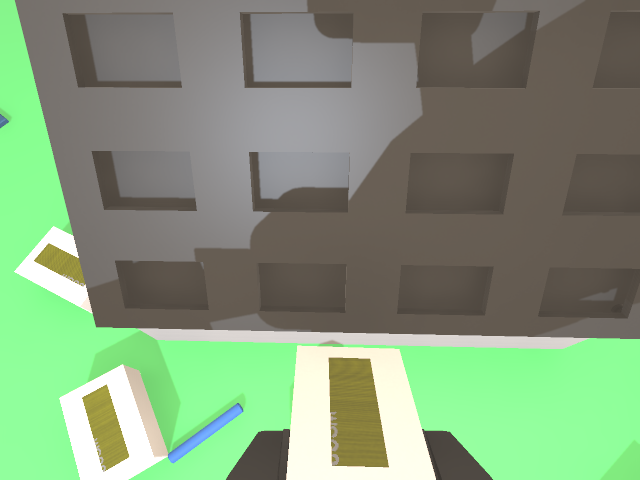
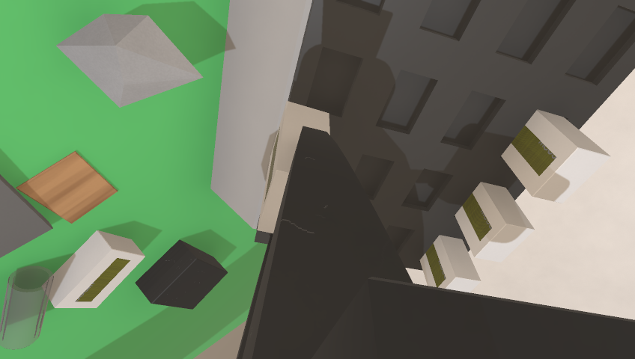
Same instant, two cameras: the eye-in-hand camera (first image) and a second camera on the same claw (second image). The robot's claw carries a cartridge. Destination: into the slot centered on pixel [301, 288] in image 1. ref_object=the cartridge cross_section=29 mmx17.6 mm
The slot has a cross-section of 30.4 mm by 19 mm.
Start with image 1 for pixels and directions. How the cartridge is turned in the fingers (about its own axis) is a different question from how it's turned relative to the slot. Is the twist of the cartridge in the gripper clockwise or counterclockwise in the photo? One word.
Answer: clockwise

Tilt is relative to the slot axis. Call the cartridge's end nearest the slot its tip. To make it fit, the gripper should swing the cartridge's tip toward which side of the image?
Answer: Right

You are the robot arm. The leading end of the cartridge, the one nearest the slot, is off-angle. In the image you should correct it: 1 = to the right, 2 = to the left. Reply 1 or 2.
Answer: 1

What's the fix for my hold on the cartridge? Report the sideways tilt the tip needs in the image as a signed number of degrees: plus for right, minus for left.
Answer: 2°

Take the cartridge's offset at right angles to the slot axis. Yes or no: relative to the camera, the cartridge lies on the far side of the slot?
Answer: Yes

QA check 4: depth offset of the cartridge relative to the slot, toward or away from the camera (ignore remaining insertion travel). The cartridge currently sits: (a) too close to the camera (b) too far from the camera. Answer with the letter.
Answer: b

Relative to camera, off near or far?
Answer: Far

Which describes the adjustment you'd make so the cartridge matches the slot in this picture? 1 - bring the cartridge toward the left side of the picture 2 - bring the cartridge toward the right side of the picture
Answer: 1

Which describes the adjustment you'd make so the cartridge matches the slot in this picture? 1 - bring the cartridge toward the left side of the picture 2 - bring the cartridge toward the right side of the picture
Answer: 1

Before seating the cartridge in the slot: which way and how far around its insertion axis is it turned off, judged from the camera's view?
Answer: clockwise 2°
